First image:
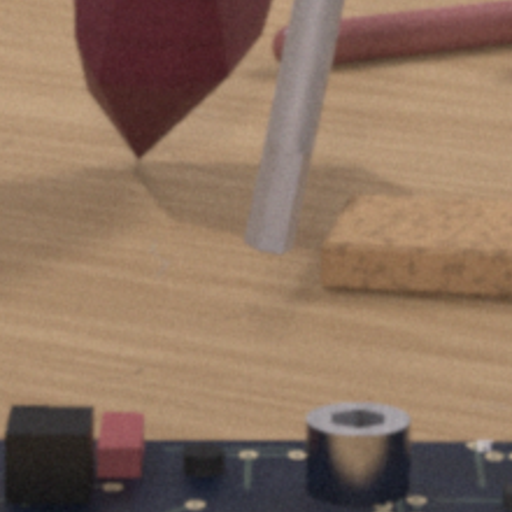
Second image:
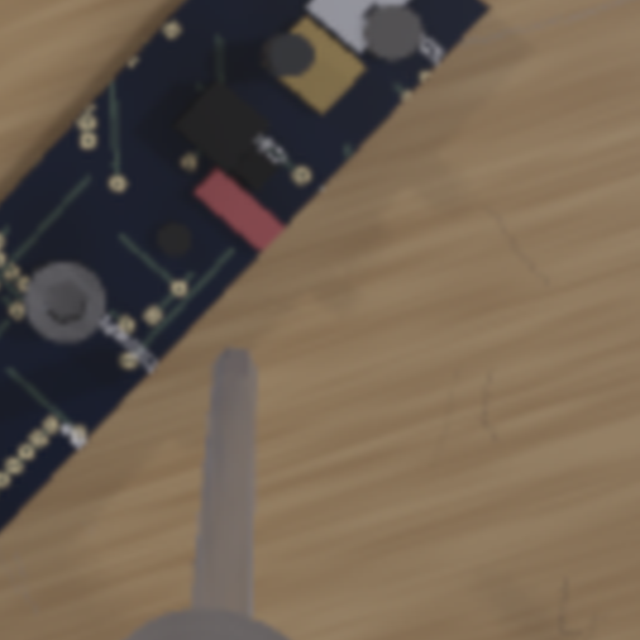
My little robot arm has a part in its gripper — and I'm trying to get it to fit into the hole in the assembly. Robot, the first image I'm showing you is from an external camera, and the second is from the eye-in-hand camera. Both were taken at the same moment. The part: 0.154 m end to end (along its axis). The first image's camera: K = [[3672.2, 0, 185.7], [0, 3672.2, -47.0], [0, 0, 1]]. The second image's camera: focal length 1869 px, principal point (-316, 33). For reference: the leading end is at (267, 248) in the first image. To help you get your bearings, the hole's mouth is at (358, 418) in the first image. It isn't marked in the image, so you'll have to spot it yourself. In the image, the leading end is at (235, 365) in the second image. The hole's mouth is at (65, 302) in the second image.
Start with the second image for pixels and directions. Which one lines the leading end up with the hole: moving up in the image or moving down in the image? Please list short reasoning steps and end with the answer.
Leading end at (235, 365), hole at (65, 302)
Gap along the axis ≈ 10.9 mm
Pushed straight in, it lands at (226, 351)
Its miss has a component of 45.3 px down in the image
Scale that way ≈ 8.58 px/mm
Offset = 45.3 / 8.58 = 5.3 mm
Answer: up
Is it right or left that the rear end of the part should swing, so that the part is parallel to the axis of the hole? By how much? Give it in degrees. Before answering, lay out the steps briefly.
Leading end at (235, 365)
50 mm back along its center line: (224, 543)
If it were straight, that would be at (296, 453)
The difference has a component of 71.0 px left
At about 12.31 px/mm, that's 71.0 / 12.31 = 5.8 mm
Its rear end leans asin(5.8 / 50) = 7° that way, so its leading end points right
Answer: right, 7°
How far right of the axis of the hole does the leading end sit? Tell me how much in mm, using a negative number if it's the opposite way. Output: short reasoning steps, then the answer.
Leading end at (235, 365), hole at (65, 302)
Gap along the axis ≈ 10.9 mm
Pushed straight in, it lands at (226, 351)
Its miss has a component of 160.6 px right
Scale that way ≈ 8.79 px/mm
Offset = 160.6 / 8.79 = 18.3 mm
Answer: +18.3
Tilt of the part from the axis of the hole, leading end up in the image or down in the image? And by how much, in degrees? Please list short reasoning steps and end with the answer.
Leading end at (235, 365)
50 mm back along its center line: (224, 543)
If it were straight, that would be at (296, 453)
The difference has a component of 96.0 px down in the image
At about 11.91 px/mm, that's 96.0 / 11.91 = 8.1 mm
Its rear end leans asin(8.1 / 50) = 9° that way, so its leading end points up in the image
Answer: up, 9°
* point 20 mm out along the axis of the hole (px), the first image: (359, 202)
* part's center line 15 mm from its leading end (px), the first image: (299, 94)
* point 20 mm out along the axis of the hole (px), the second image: (67, 323)
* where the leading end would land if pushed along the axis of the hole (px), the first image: (267, 360)
